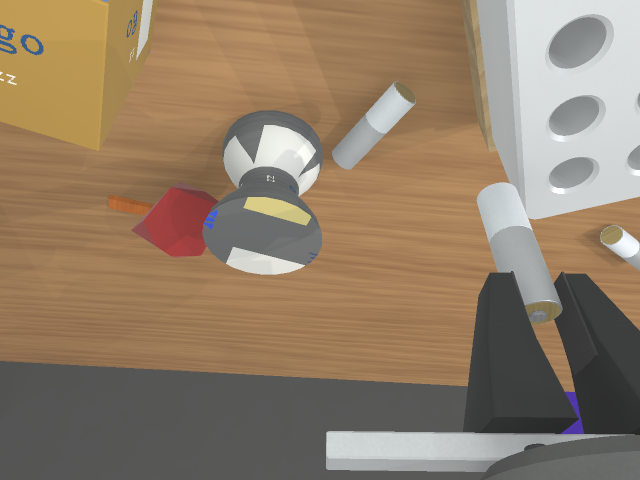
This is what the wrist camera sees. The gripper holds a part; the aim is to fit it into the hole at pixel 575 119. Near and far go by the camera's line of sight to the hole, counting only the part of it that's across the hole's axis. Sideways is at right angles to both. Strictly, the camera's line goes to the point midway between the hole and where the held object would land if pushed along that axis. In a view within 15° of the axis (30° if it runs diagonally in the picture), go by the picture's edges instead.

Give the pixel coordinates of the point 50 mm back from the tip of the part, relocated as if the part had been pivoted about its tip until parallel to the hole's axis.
(537, 314)
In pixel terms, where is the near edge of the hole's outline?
(569, 102)
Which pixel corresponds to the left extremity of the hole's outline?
(550, 130)
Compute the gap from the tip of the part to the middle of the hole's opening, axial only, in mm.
4 mm
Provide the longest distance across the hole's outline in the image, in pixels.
55 px
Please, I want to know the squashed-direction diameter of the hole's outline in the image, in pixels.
34 px
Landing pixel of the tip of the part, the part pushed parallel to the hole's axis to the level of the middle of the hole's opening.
(493, 188)
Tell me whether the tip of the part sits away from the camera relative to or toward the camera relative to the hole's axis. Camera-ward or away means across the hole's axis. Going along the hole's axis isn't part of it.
Away
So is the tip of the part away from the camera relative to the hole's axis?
Yes
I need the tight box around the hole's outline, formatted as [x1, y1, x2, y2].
[550, 98, 600, 138]
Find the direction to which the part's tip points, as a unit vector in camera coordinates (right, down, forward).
[0.01, -0.76, 0.65]
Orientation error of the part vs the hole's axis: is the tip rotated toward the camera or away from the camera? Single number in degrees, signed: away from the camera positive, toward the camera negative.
0
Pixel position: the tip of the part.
(496, 196)
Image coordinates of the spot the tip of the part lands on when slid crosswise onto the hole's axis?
(579, 126)
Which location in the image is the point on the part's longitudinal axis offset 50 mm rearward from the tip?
(537, 314)
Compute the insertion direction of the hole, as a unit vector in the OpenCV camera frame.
[0.01, -0.76, 0.65]
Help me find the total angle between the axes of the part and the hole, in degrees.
0°
